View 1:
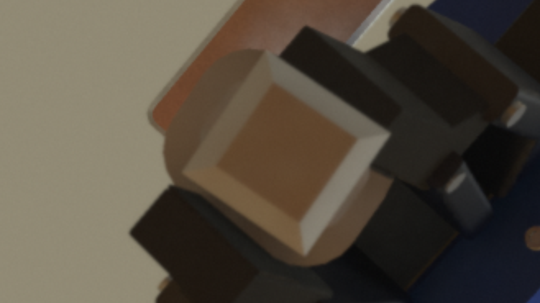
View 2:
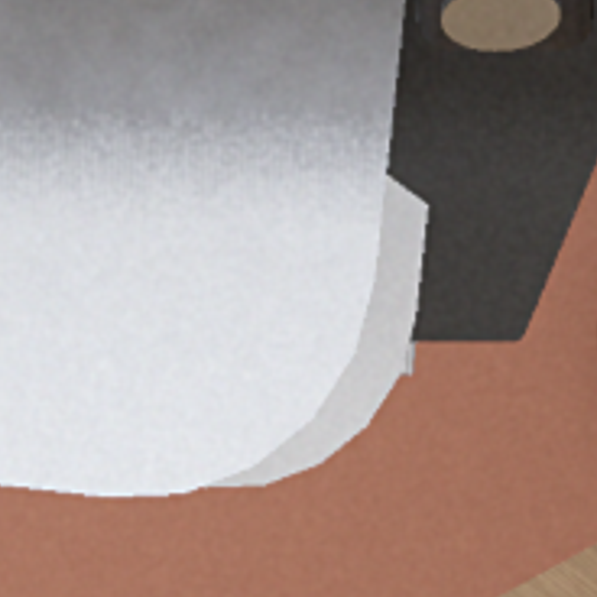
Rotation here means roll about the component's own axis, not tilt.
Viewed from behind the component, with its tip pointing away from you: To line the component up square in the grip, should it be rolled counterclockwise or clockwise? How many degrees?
counterclockwise, 6 degrees

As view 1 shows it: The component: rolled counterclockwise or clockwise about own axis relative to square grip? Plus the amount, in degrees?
counterclockwise, 6 degrees

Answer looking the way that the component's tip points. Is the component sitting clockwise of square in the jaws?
yes
